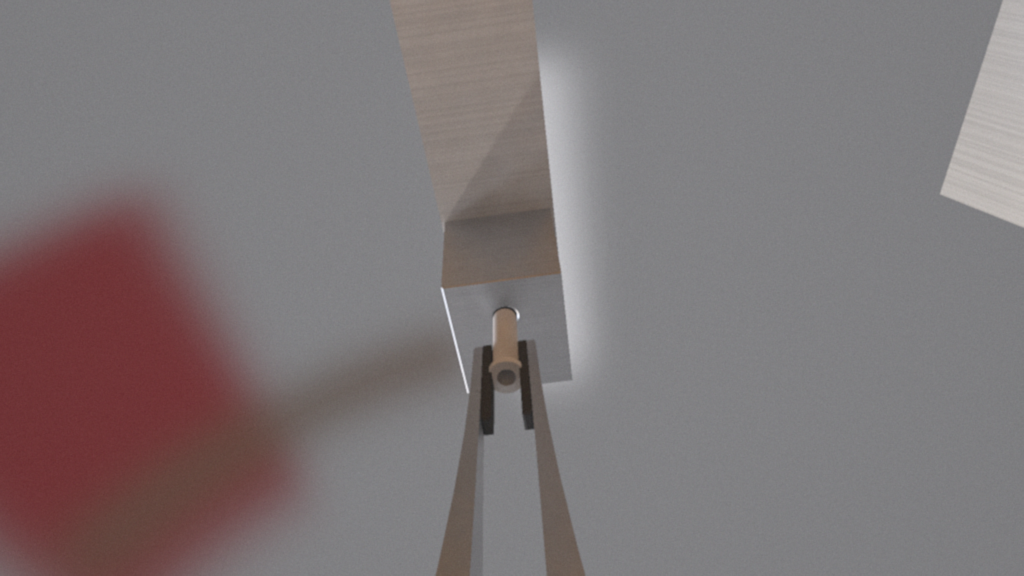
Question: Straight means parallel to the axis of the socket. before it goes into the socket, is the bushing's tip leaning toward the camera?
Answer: no
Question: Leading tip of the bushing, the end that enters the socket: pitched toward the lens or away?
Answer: Away
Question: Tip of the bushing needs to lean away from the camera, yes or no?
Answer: No
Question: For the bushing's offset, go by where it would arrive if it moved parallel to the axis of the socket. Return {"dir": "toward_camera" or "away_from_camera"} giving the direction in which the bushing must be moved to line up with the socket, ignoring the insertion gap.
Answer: {"dir": "away_from_camera"}
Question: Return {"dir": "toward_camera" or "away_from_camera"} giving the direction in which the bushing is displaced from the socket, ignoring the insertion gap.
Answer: {"dir": "toward_camera"}
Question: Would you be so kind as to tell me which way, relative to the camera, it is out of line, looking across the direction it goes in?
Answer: Toward the camera
